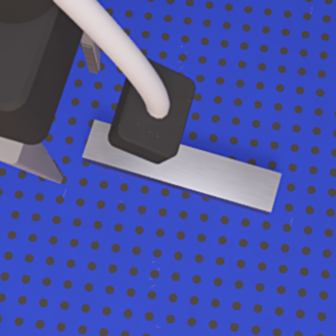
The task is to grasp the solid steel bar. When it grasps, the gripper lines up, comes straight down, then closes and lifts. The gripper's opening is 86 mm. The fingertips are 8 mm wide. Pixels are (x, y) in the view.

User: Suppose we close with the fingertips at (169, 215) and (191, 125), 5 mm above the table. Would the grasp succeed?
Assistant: Yes.
